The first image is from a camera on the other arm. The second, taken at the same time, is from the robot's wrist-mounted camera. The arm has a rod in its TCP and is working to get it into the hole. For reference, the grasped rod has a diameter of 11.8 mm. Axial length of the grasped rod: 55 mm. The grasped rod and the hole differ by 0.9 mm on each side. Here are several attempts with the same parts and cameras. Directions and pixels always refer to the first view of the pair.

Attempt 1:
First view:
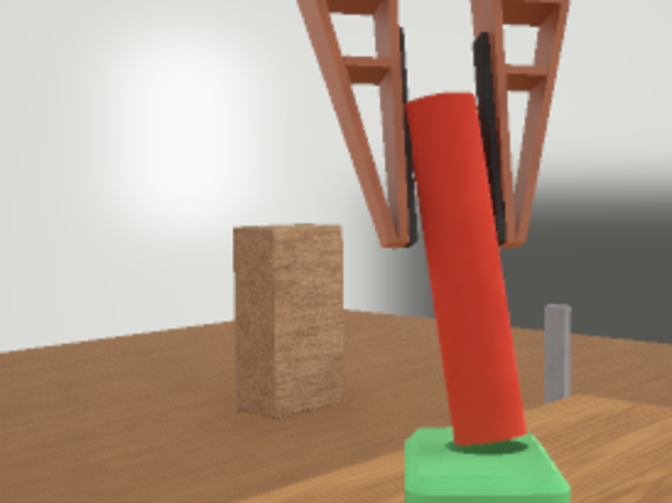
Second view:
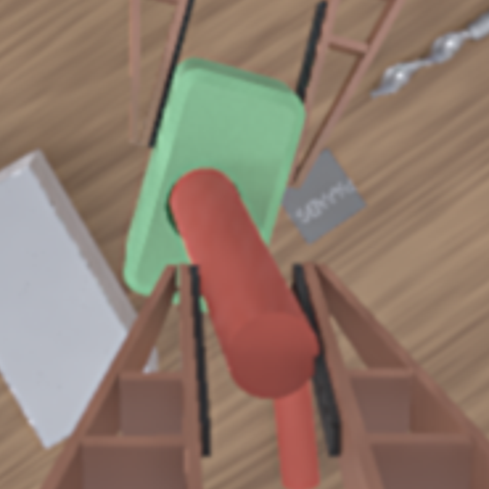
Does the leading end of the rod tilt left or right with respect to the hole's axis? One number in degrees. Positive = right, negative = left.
9
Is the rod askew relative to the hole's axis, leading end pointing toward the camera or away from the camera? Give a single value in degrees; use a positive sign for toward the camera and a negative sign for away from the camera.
4
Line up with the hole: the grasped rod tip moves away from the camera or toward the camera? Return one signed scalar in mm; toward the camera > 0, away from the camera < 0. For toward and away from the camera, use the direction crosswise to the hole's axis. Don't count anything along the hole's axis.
-1.6
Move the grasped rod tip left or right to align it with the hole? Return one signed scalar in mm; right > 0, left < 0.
-0.7
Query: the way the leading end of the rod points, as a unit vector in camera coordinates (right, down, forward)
[0.15, 0.99, -0.06]

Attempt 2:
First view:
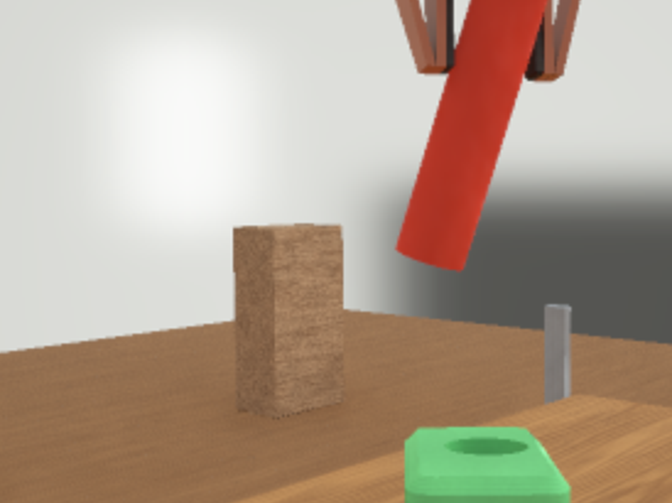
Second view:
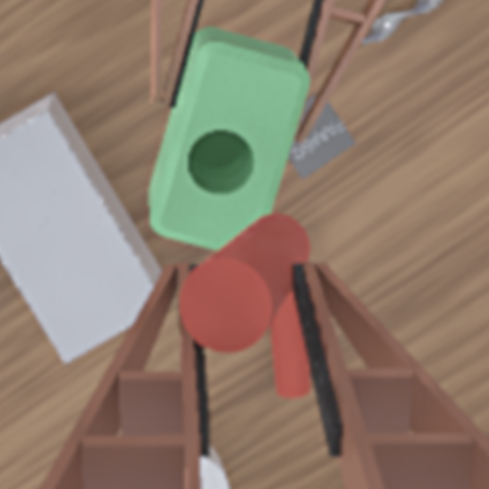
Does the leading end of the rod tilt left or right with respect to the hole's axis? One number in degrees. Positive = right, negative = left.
-17
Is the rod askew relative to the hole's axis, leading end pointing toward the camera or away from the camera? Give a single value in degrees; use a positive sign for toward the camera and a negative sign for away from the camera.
-8
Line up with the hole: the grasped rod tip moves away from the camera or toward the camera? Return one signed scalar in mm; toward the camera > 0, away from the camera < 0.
3.6
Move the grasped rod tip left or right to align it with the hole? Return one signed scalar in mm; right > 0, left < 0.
9.3
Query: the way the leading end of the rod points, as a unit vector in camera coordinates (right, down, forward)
[-0.29, 0.94, 0.17]

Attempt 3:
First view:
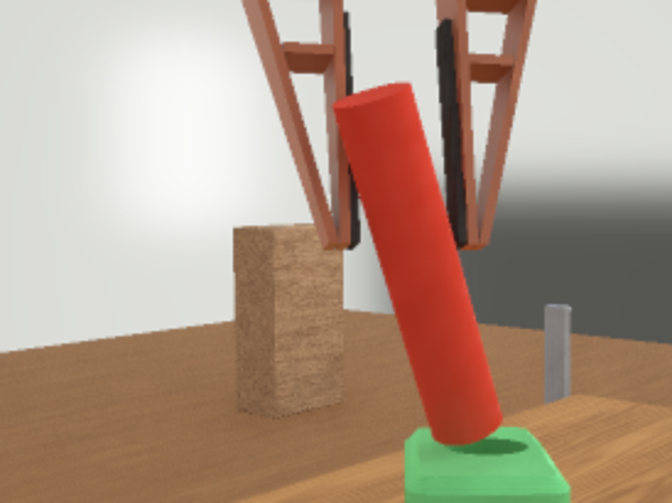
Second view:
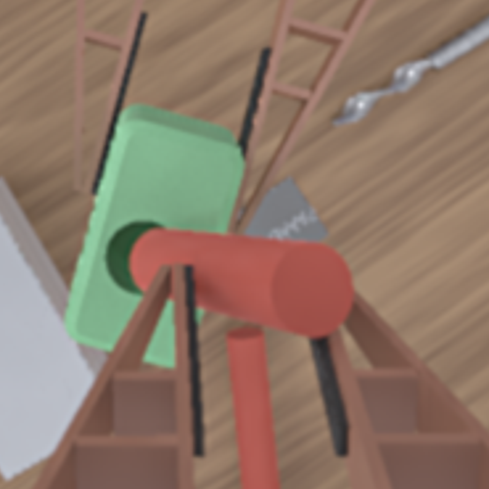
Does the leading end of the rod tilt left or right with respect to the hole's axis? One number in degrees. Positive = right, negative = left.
14
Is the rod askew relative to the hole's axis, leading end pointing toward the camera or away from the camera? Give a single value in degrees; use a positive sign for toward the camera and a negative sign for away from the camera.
-19
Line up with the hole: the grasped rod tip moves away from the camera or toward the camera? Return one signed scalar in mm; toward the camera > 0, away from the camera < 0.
-1.5
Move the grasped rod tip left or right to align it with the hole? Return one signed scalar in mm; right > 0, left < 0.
3.1
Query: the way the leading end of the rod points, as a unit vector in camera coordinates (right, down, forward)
[0.27, 0.91, 0.32]
